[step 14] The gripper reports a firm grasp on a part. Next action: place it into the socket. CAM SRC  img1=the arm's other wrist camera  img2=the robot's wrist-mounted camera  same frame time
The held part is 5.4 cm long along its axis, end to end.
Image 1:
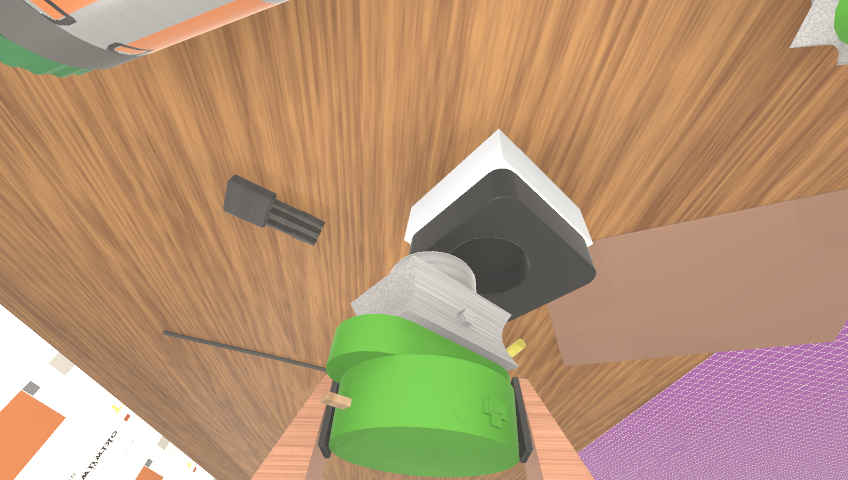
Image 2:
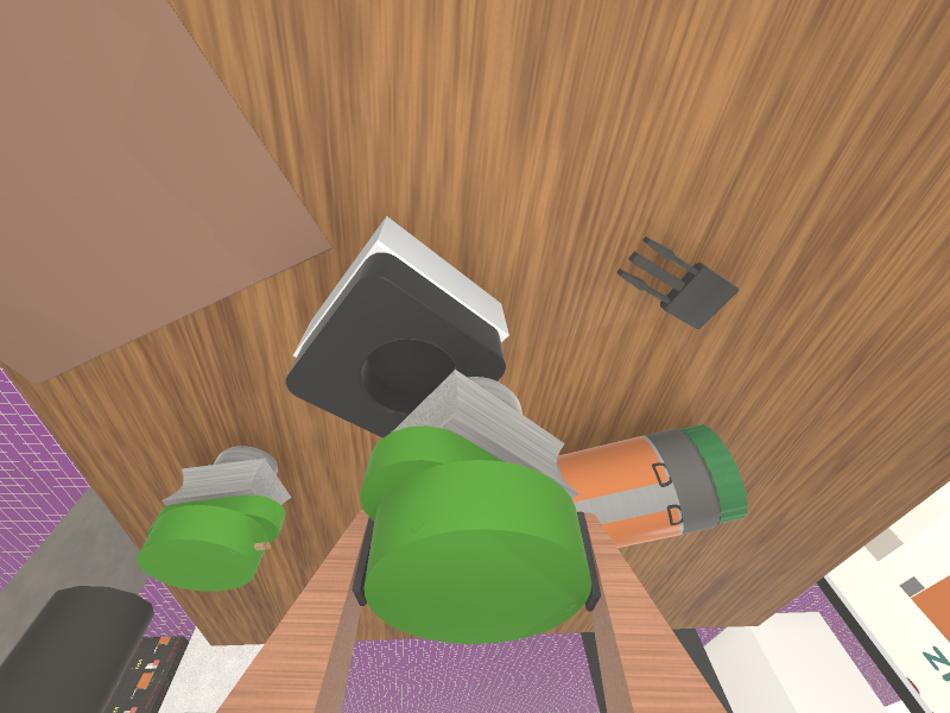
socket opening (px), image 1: (487, 269)
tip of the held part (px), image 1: (432, 278)
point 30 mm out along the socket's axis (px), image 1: (490, 338)
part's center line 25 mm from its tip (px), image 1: (428, 344)
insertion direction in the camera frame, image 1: [0.11, -0.67, 0.74]
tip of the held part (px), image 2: (473, 413)
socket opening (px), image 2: (410, 380)
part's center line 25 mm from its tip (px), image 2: (475, 477)
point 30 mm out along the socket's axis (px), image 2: (402, 452)
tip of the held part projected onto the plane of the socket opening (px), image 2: (471, 389)
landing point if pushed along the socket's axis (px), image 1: (434, 256)
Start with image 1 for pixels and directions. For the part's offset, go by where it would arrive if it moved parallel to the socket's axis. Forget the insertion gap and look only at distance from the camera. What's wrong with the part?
Too close to the camera.
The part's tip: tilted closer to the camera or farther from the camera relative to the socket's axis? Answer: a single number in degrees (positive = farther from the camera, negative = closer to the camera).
-3.1
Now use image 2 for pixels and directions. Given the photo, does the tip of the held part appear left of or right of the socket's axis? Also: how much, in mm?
20.6 mm right
